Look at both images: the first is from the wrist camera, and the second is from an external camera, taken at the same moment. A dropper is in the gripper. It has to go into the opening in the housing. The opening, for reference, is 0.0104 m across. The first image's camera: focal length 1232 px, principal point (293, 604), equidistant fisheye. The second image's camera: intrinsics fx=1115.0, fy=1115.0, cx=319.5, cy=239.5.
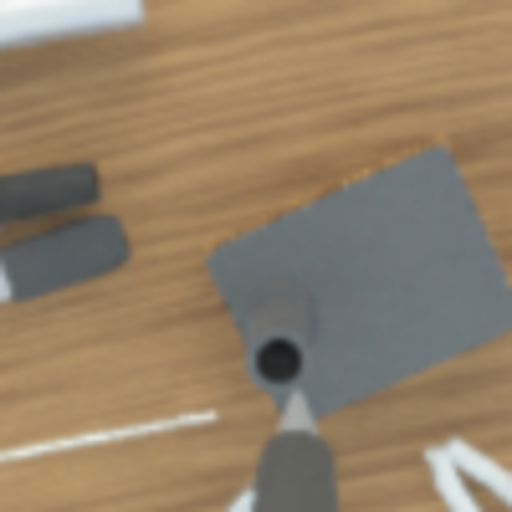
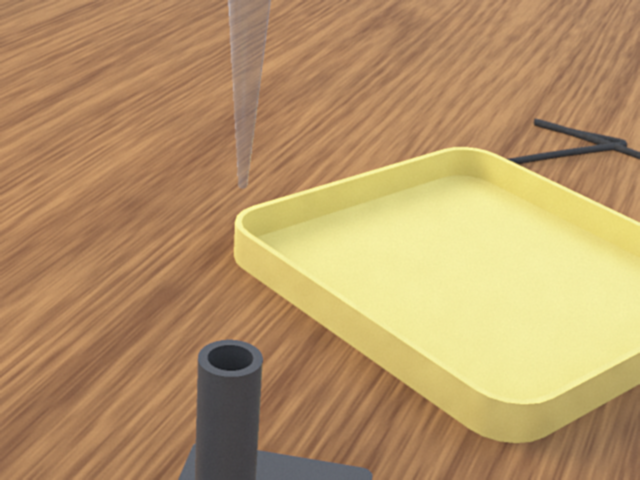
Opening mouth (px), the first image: (279, 361)
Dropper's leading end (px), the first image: (297, 395)
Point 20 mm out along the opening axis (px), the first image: (278, 380)
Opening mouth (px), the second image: (230, 357)
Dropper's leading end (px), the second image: (242, 186)
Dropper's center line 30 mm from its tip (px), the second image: (247, 50)
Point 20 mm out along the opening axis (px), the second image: (233, 281)
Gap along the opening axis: 40.9 mm
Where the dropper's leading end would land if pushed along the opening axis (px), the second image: (235, 347)
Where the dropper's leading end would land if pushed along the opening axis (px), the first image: (296, 354)
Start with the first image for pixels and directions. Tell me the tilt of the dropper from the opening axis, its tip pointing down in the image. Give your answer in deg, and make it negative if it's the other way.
0
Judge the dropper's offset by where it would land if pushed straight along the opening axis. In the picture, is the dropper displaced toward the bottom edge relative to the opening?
No
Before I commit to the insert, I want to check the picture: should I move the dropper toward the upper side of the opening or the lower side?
Move it toward the lower side in the picture.
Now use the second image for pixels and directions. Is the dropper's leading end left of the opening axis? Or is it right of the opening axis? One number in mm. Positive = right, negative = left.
1.1
